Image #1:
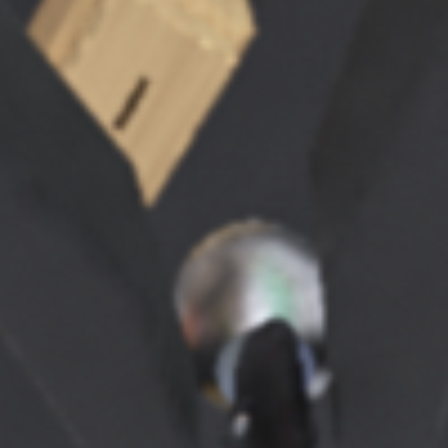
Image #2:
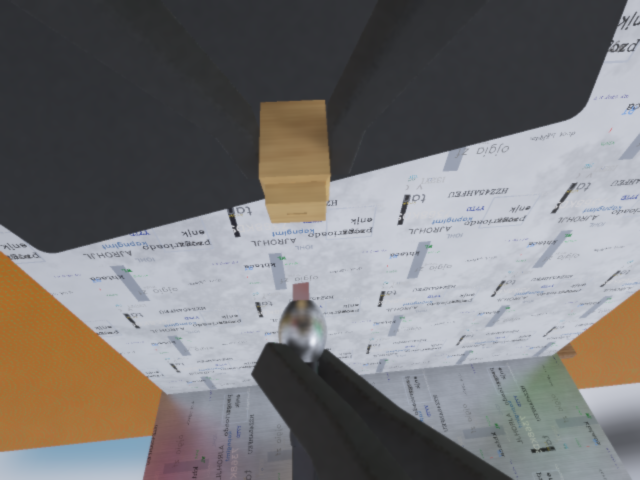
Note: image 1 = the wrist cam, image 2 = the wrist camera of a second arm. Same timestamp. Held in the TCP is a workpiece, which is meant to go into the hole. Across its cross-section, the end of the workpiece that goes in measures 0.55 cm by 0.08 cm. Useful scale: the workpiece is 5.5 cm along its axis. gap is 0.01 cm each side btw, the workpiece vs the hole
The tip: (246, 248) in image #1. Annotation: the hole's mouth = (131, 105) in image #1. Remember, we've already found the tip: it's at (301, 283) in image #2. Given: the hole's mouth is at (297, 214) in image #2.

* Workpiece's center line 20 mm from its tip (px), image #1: (263, 352)
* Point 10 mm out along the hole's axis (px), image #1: (132, 142)
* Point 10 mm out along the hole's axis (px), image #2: (298, 245)
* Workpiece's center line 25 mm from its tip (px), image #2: (303, 369)
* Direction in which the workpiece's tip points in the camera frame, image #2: [-0.05, -0.93, 0.36]
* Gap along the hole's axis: 18.2 mm
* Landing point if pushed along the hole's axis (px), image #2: (299, 229)
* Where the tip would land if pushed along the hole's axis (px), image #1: (234, 171)
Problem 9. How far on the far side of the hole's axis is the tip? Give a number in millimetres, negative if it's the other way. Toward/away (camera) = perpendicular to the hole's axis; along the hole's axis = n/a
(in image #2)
11.6
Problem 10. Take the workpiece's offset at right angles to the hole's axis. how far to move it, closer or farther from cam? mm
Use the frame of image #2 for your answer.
closer, 11.6 mm
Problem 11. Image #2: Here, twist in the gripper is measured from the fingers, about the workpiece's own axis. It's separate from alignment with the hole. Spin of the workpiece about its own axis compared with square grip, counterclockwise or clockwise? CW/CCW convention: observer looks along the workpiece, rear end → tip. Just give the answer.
Clockwise
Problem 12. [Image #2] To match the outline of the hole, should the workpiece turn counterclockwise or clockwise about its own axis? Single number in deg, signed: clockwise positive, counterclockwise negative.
19
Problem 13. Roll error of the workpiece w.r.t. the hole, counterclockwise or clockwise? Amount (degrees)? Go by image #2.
19 deg counterclockwise
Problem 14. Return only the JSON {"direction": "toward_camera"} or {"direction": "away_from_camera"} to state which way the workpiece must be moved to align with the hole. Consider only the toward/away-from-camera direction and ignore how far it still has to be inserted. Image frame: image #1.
{"direction": "toward_camera"}
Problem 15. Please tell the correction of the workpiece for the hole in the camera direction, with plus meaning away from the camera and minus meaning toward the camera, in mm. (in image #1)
-6.9 mm
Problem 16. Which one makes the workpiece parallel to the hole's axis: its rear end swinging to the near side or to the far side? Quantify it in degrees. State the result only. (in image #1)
0 deg
